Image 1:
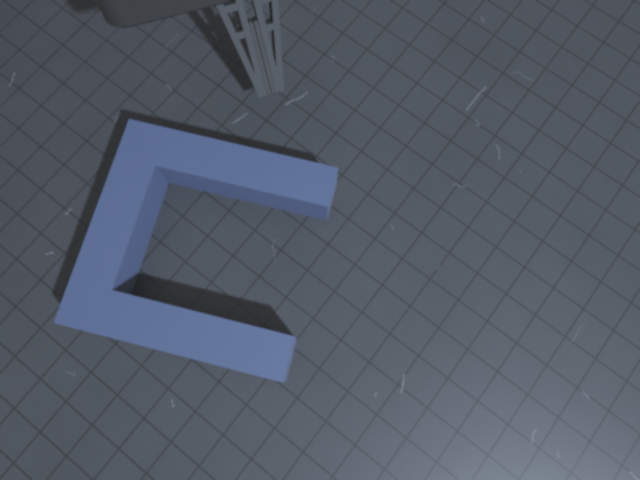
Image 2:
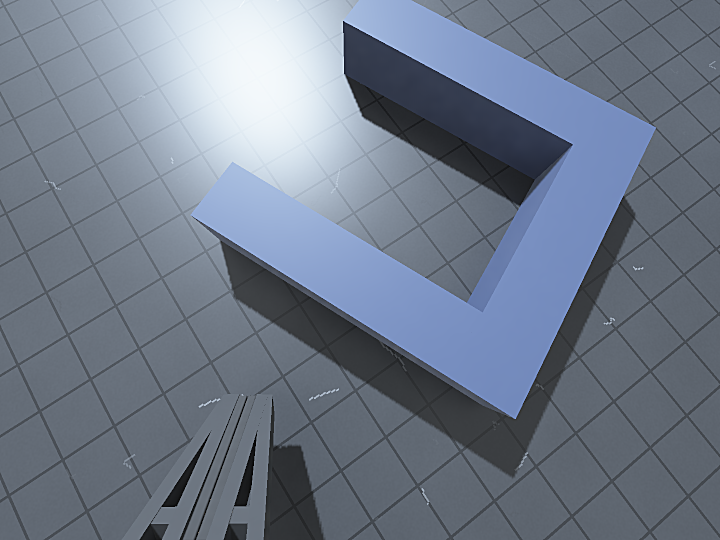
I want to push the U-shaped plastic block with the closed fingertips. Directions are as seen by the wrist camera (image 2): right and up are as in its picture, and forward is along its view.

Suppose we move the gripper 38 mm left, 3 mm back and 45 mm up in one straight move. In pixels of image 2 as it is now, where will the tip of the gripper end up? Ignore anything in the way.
[86, 219]

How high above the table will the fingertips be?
27 mm

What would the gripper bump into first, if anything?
Nothing

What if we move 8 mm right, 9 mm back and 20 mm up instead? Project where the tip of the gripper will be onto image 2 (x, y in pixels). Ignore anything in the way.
[275, 327]

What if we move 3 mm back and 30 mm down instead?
[245, 534]

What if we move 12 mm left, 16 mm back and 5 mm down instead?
[163, 459]
